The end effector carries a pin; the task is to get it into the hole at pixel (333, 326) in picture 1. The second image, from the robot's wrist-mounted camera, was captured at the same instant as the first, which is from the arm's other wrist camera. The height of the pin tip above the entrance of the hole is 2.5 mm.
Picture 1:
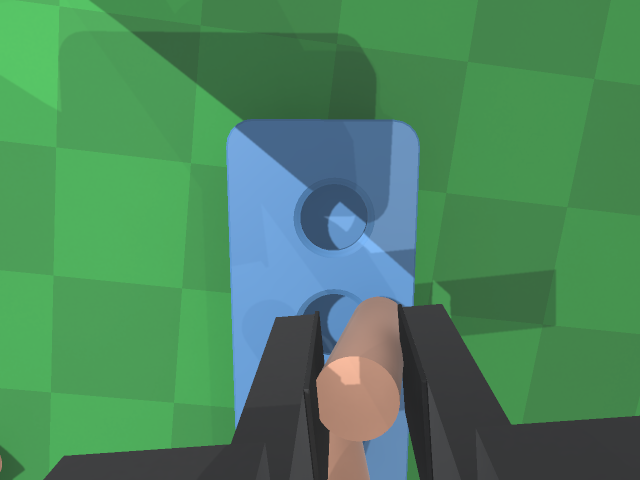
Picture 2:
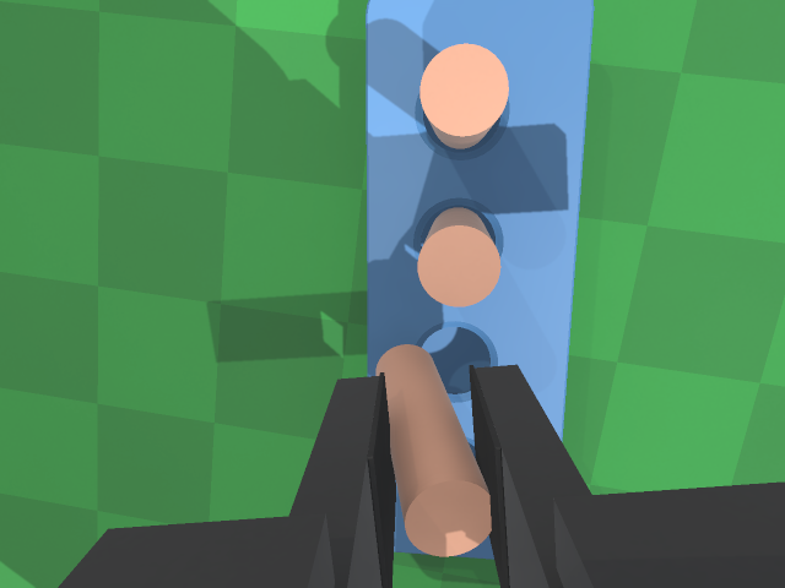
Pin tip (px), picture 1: [379, 323]
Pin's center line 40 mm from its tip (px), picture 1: [357, 393]
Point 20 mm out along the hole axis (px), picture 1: [340, 366]
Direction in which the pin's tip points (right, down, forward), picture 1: [0.17, -0.08, 0.98]
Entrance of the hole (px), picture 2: [454, 362]
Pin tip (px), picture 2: [405, 371]
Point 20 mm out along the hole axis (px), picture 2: [454, 402]
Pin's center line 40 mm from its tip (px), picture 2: [447, 508]
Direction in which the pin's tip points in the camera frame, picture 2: [-0.12, -0.32, 0.94]
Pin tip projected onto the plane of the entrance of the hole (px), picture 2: [406, 367]
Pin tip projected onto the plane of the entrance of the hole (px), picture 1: [377, 319]

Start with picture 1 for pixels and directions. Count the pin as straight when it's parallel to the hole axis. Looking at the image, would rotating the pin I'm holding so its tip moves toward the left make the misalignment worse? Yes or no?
No

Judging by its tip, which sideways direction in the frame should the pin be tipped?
Left

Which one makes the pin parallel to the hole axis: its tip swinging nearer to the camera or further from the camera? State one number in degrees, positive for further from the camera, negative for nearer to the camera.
-10
